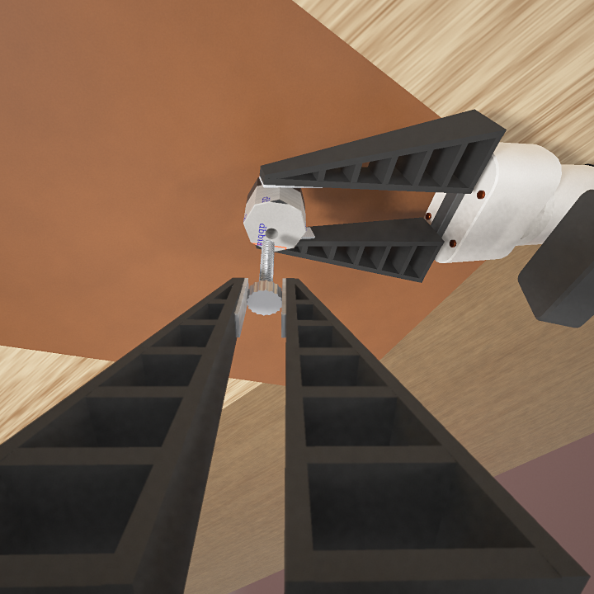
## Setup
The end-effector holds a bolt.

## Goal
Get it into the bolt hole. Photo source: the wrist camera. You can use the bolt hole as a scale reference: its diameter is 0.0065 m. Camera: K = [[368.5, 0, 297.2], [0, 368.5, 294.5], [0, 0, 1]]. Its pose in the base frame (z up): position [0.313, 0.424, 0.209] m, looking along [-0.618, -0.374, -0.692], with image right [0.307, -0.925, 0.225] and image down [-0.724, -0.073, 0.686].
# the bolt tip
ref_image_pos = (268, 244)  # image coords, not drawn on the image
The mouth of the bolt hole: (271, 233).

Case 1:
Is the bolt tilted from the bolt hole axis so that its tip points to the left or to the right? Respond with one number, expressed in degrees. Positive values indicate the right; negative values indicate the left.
0
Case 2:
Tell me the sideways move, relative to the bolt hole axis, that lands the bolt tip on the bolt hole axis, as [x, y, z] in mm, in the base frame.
[-0.1, -1.3, 0.3]
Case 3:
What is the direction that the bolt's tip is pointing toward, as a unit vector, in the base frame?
[0.06, -0.20, -0.98]
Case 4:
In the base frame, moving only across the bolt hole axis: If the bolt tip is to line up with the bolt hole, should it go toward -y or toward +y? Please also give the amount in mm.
-y, 1.3 mm
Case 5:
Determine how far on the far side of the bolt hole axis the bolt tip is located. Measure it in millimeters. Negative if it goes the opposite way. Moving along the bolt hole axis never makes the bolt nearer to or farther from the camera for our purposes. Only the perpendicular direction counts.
-0.4
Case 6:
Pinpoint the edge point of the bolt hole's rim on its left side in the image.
(265, 233)
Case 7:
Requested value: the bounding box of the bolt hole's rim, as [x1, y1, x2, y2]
[265, 228, 278, 239]
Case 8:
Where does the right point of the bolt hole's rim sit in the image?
(278, 234)
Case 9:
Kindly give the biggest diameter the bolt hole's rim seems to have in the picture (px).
13 px
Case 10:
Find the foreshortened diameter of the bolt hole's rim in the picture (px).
11 px
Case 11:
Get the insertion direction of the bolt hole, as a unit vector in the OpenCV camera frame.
[-0.02, -0.71, 0.71]
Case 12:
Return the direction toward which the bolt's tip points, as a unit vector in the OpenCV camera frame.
[-0.02, -0.70, 0.72]
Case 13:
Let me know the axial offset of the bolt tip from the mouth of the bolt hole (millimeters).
9.1 mm
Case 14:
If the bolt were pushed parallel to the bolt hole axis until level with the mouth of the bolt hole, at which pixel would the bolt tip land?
(269, 232)
